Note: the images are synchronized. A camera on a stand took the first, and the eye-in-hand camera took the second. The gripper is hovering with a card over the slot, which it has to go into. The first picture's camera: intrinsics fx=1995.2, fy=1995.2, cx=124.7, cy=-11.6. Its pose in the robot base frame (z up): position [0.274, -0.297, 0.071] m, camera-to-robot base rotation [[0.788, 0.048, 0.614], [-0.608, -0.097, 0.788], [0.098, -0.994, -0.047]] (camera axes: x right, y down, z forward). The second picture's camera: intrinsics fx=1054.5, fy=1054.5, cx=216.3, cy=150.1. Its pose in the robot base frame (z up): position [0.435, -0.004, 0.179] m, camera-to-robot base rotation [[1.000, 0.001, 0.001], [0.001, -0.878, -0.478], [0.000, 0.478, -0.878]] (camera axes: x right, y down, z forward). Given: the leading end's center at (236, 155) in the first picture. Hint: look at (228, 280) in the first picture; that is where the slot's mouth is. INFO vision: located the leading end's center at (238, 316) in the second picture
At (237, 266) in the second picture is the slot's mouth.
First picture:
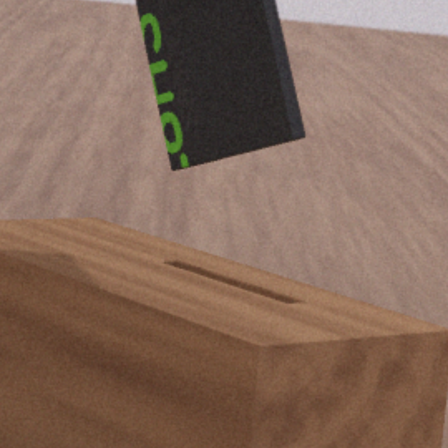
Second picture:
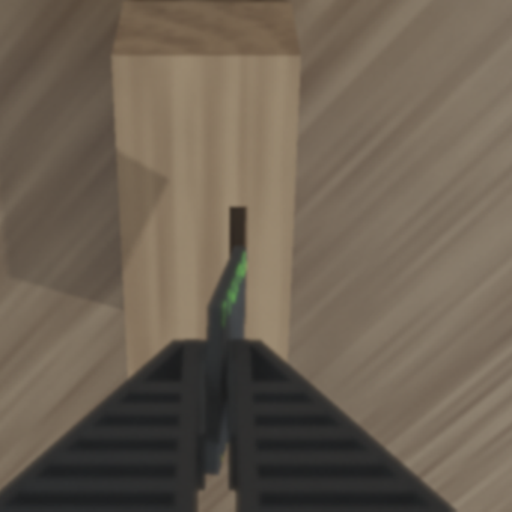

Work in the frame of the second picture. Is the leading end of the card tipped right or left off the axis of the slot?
right

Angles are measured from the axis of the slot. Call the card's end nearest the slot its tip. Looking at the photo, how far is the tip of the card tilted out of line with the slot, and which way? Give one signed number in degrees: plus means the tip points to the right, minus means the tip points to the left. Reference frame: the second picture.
7°

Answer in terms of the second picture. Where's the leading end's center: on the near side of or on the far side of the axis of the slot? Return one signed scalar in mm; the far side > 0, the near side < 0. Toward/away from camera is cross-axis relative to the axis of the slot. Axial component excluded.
-0.9

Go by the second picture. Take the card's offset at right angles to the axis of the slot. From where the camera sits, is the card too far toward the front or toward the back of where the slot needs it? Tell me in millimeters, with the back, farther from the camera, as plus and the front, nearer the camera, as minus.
-0.9 mm

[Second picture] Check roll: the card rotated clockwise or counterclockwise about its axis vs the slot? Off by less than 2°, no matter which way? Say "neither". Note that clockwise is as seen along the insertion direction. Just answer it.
neither

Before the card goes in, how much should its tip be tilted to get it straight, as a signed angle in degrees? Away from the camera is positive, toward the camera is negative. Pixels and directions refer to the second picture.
-19°

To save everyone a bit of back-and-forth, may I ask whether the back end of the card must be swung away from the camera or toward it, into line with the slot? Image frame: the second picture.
Away
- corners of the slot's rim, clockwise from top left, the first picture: (157, 260), (175, 259), (305, 302), (286, 303)
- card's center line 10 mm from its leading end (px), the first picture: (219, 76)
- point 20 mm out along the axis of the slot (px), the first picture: (244, 121)
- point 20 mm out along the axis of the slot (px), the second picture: (239, 337)
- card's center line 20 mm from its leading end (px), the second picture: (223, 360)
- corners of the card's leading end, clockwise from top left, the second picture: (234, 245), (247, 246), (243, 386), (230, 385)
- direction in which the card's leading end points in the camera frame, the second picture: [0.13, -0.17, 0.98]
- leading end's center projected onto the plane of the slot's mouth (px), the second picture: (237, 262)
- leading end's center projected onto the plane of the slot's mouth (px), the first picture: (224, 279)

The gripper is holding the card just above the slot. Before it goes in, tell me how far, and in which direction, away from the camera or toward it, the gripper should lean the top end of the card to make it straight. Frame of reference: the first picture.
9 degrees, toward the camera

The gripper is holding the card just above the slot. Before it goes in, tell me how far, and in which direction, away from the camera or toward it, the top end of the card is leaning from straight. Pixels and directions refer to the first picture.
9 degrees, away from the camera
